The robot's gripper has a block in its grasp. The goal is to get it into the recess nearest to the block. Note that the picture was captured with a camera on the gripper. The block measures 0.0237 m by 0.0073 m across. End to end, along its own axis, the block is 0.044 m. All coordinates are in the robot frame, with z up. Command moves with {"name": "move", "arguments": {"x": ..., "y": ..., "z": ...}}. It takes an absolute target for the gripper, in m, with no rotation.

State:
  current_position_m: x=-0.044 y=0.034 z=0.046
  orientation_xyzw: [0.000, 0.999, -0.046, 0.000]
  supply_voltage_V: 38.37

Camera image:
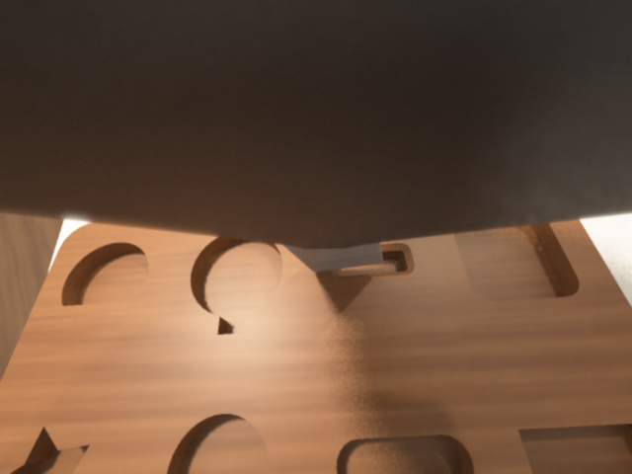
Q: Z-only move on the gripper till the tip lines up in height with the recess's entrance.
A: {"name": "move", "arguments": {"x": -0.044, "y": 0.034, "z": 0.041}}
